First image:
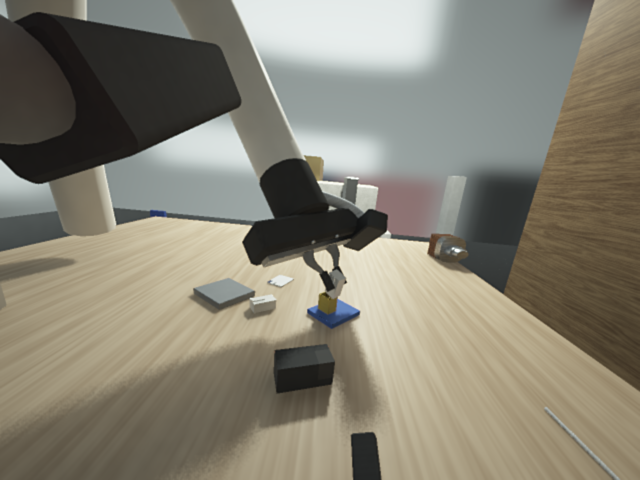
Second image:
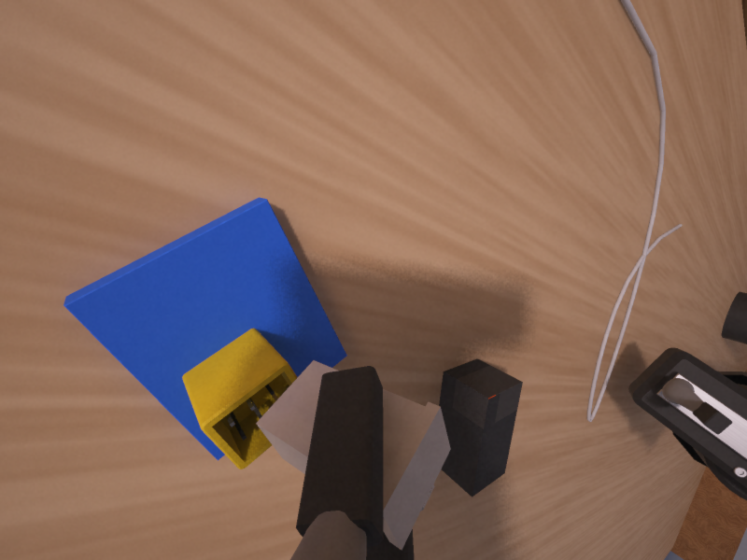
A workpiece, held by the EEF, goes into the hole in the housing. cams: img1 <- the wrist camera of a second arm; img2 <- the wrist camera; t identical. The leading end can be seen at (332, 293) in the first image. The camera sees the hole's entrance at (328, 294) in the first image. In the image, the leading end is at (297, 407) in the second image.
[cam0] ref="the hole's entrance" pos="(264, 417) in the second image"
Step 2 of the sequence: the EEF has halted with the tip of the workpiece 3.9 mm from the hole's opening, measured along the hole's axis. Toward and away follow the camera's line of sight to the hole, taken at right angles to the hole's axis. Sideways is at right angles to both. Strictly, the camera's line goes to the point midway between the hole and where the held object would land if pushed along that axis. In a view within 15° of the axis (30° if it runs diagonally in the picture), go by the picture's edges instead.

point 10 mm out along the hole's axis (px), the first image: (329, 286)
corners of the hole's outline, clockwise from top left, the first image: (320, 293), (327, 291), (336, 296), (329, 298)
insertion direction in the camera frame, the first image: [-0.09, 0.96, 0.28]
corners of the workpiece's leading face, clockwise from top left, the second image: (312, 359), (330, 396), (281, 457), (254, 422)
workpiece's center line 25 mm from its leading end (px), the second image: (416, 473)
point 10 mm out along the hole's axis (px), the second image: (286, 450)
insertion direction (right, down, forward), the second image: [-0.59, -0.25, 0.77]
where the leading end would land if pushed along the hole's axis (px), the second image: (288, 397)
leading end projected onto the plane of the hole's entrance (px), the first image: (331, 296)

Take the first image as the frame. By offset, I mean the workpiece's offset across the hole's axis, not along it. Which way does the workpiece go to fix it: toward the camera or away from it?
Away from the camera, 3 mm.

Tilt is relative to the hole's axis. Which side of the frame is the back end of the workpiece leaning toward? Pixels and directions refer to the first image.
Right

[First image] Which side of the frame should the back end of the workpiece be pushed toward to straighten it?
Left

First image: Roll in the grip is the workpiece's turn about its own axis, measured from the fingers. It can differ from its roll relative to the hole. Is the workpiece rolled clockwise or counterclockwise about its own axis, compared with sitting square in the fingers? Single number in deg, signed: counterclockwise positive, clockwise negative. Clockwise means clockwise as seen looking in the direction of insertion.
-1

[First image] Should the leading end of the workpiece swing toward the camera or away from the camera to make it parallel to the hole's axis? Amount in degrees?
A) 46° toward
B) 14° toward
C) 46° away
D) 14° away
B

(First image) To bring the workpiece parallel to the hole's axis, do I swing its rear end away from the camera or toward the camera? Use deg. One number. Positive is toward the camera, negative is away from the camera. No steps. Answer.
-14

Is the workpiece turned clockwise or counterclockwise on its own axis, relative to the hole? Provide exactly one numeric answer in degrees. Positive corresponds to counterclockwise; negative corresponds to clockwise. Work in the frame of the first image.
-1

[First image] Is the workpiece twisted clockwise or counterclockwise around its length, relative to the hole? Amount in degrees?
clockwise, 1°

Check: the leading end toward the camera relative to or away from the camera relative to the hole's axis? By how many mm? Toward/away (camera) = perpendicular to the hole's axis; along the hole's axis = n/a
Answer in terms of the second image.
0 mm
